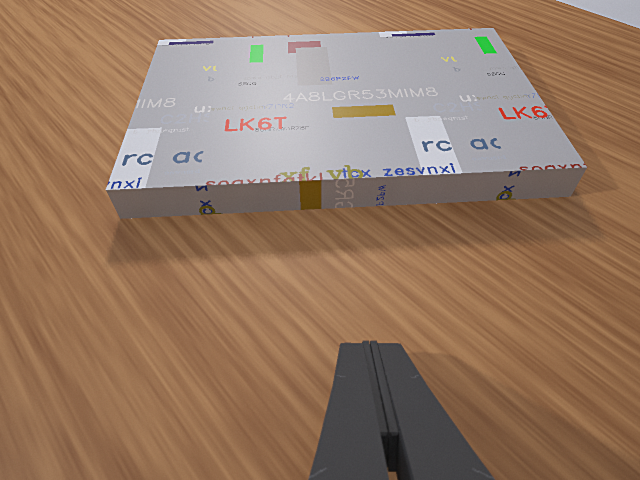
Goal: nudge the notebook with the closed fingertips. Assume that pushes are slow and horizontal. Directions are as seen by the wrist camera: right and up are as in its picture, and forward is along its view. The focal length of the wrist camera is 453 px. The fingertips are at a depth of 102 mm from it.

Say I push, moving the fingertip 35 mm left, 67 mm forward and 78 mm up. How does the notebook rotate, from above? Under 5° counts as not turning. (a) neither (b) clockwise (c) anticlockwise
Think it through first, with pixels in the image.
The push goes from (369, 354) to (253, 99).
In the image, it goes mostly up.
The center of mass is at (337, 107).
The push's line passes left of the center of mass.
Pushing up, left of the center of mass, turns it clockwise.
Answer: b
